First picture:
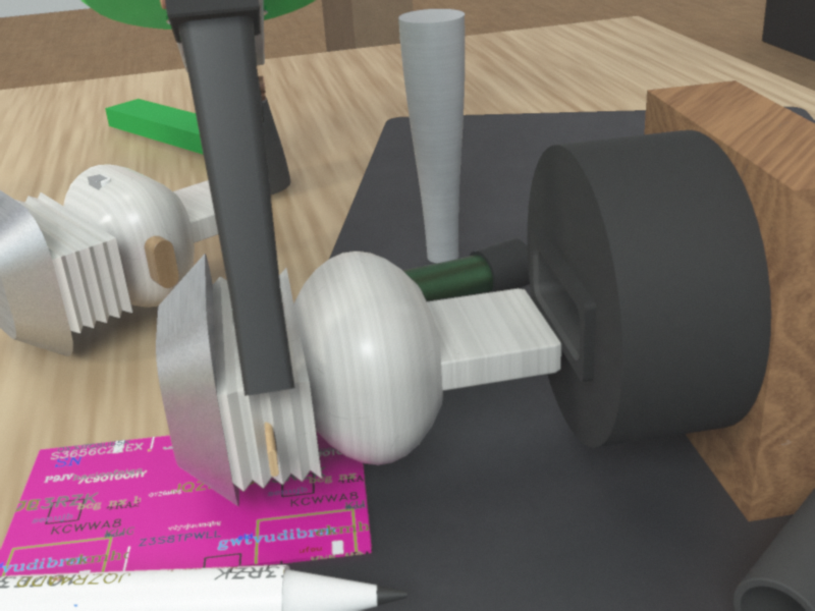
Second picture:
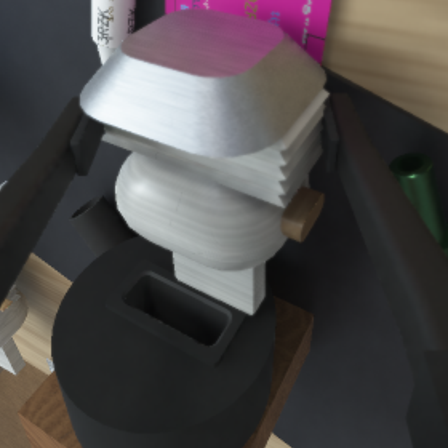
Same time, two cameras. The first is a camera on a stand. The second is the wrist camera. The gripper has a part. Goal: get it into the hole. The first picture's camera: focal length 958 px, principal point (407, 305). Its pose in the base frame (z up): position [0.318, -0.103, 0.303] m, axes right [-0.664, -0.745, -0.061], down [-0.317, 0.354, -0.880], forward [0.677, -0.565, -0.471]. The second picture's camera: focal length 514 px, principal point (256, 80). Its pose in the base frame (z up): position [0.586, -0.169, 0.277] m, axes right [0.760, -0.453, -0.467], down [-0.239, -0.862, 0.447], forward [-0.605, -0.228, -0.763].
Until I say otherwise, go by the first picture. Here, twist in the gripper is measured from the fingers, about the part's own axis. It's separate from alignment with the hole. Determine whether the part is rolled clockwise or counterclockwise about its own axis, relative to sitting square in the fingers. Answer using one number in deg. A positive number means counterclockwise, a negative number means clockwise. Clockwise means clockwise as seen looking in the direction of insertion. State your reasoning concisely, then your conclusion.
Across its tip, its midline runs from (541, 340) to (541, 314)
Square in the fingers, that would run from (543, 342) to (539, 313)
So it's rolled about 29° clockwise
=> -29
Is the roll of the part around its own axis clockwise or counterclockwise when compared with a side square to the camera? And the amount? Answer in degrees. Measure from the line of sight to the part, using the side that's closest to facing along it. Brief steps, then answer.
Across its tip, its midline runs from (541, 340) to (541, 314)
Square to the camera, that would run from (543, 342) to (539, 313)
So it's rolled about 31° clockwise
=> clockwise, 31°
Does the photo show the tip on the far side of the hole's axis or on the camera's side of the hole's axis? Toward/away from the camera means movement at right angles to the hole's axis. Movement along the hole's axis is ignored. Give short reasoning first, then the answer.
The first picture: tip at (541, 327), hole at (554, 301)
The second picture: tip at (219, 288), hole at (176, 306)
Let g be the gap along the axis, d the offset away from the first picture's camera, and s the offset downward in the first picture
s ≈ 6.0 mm
In the first picture it looks 4.2 mm out along the axis: 0.96 g + 0.26 d = 4.2
In the second picture it looks 14.7 mm across the axis (right is positive): 0.99 d + 0.17 s = 14.7
Solving: g = 0.6 mm, d = 13.8 mm
=> far side
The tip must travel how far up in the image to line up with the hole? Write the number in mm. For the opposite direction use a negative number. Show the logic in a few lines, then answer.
Tip at (541, 327), hole at (554, 301)
Gap along the axis ≈ 0.6 mm
Pushed straight in, it lands at (543, 327)
Its miss has a component of 24.5 px down in the image
Scale that way ≈ 4.09 px/mm
Offset = 24.5 / 4.09 = 6.0 mm
=> 6.0
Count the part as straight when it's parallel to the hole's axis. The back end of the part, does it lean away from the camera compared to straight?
No
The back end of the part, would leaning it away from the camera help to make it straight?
Yes
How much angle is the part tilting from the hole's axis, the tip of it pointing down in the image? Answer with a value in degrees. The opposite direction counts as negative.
-1
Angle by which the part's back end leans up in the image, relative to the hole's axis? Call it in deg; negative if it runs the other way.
-1
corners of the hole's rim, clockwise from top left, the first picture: (534, 248), (578, 312), (577, 360), (534, 291)
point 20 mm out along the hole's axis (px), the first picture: (472, 312)
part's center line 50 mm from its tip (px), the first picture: (345, 357)
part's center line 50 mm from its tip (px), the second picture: (212, 172)
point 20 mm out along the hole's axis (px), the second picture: (172, 264)
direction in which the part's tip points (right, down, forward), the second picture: [0.00, 0.86, 0.51]
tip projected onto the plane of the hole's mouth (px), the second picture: (219, 289)
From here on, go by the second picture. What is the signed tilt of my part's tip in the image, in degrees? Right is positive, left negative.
2°
